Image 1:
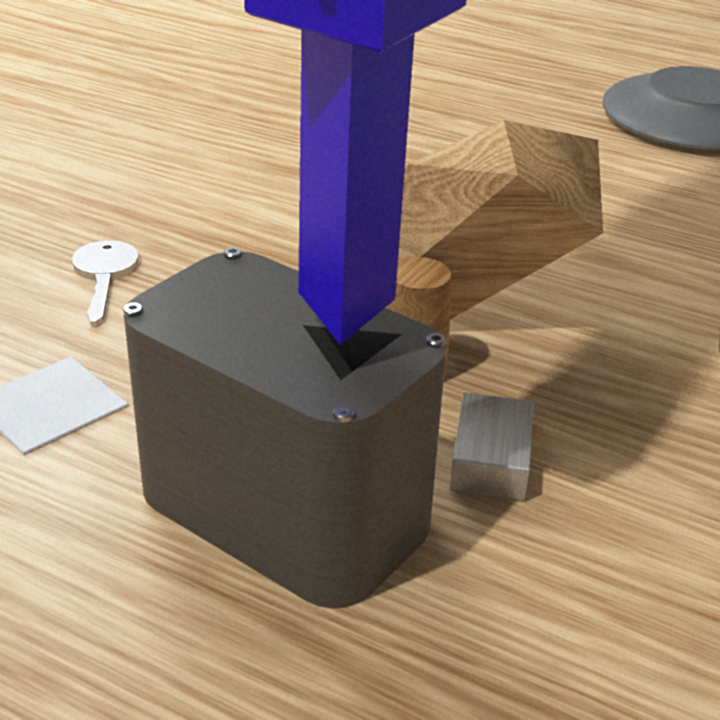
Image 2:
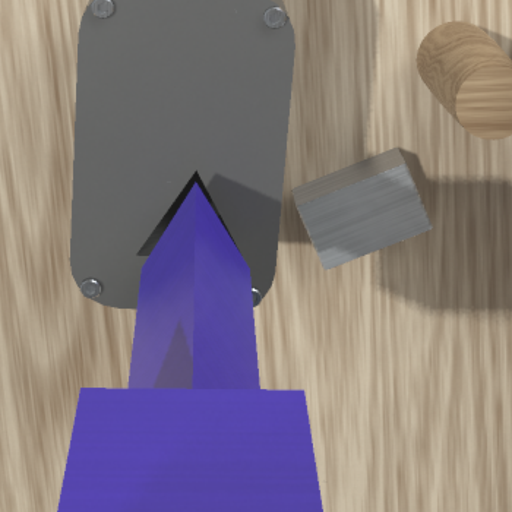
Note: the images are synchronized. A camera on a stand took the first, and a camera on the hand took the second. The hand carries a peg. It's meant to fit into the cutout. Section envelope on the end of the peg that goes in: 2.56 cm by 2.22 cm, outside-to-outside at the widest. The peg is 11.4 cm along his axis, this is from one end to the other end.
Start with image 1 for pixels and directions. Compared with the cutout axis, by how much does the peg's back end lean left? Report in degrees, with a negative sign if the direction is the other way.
-1
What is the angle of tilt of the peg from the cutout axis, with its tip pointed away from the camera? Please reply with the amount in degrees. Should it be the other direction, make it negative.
+1
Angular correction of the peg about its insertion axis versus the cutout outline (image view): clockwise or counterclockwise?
clockwise
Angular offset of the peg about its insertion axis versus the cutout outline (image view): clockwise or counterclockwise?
counterclockwise
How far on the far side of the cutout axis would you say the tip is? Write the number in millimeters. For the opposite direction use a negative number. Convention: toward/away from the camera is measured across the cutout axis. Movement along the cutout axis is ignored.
+1.8
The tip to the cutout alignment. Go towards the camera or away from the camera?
towards
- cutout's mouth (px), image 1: [348, 345]
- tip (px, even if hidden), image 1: [344, 315]
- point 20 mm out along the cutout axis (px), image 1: [350, 280]
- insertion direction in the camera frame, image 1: [-0.03, 0.82, 0.58]
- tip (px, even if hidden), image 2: [195, 237]
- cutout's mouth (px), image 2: [192, 229]
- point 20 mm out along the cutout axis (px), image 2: [192, 270]
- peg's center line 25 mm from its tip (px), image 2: [194, 295]
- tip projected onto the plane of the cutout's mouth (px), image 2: [195, 221]
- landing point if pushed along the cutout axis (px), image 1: [343, 341]
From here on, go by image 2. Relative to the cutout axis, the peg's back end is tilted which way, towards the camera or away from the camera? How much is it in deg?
1 degree away
